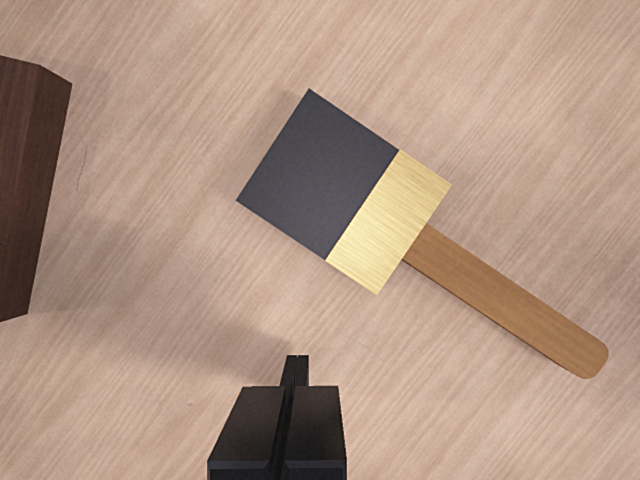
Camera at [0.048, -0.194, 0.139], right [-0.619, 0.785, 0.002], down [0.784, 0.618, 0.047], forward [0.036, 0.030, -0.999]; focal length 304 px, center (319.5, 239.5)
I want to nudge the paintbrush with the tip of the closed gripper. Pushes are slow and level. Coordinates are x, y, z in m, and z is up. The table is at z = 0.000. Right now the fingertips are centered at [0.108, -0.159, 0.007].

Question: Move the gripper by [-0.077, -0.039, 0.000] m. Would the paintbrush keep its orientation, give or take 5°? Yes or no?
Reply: No

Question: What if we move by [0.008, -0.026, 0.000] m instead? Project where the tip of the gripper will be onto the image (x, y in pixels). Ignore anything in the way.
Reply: [241, 357]
